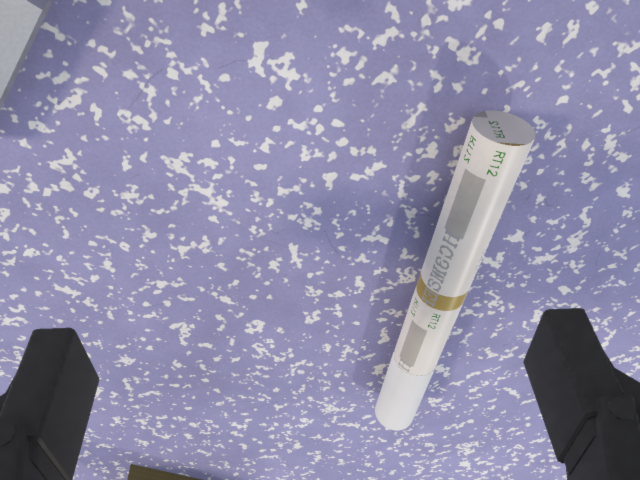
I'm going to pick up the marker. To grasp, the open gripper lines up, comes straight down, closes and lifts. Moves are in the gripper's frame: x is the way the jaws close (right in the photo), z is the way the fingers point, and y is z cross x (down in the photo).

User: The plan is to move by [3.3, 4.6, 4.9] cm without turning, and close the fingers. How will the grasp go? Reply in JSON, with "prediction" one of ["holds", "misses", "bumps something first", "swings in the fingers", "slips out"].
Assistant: {"prediction": "holds"}
